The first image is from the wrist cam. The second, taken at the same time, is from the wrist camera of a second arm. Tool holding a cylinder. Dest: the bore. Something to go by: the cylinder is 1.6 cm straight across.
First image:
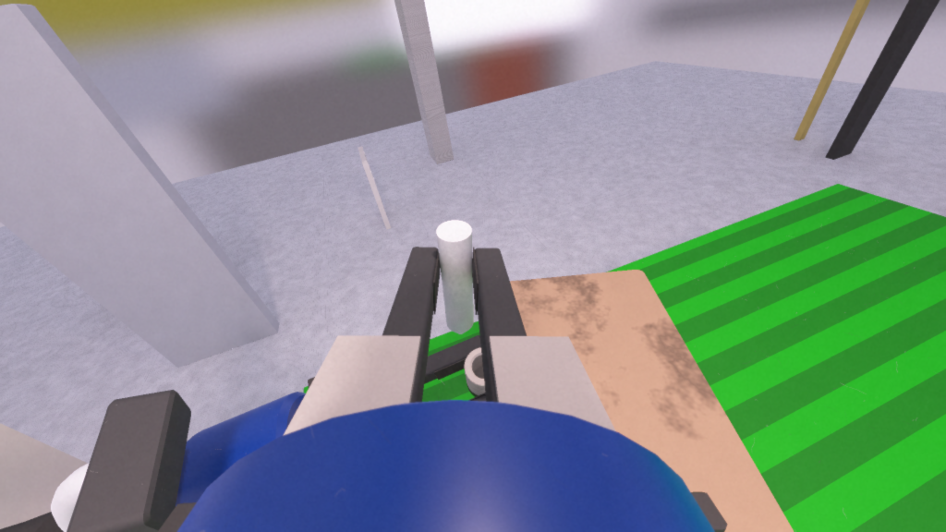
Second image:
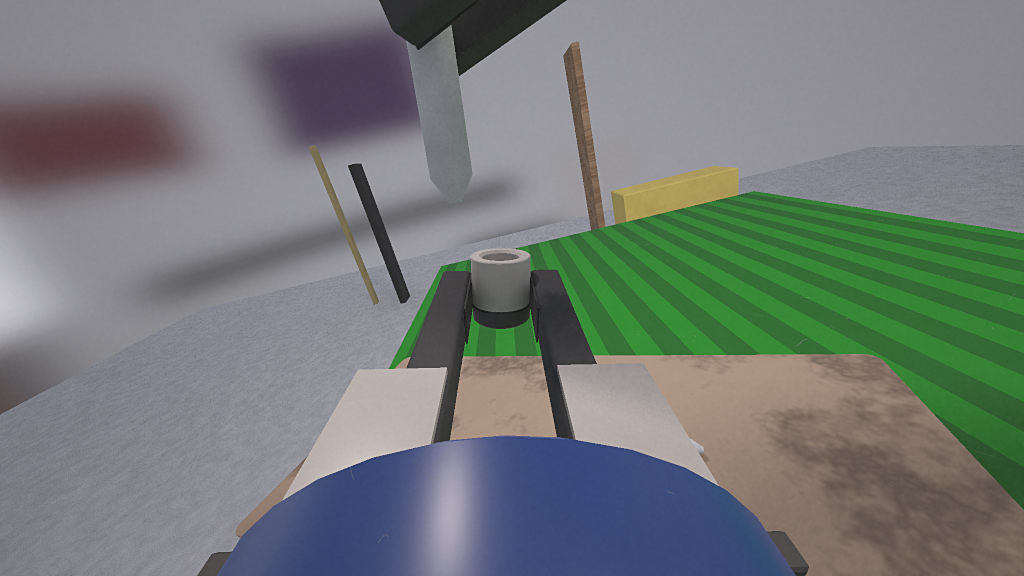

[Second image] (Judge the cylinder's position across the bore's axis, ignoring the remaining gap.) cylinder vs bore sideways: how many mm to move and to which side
17.4 mm, right
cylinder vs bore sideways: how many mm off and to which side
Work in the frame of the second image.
17.4 mm, left
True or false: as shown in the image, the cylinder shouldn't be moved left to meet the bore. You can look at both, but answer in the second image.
True
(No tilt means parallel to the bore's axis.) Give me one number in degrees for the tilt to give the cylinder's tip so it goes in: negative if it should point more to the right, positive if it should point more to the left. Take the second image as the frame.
+6°
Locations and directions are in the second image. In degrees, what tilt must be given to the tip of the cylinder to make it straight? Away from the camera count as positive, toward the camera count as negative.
+5°
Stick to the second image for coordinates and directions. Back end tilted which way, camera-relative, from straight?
Away from the camera.
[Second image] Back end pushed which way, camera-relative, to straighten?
Toward the camera.
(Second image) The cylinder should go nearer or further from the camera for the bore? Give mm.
Further, 7.1 mm.
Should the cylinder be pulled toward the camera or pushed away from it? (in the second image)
pushed
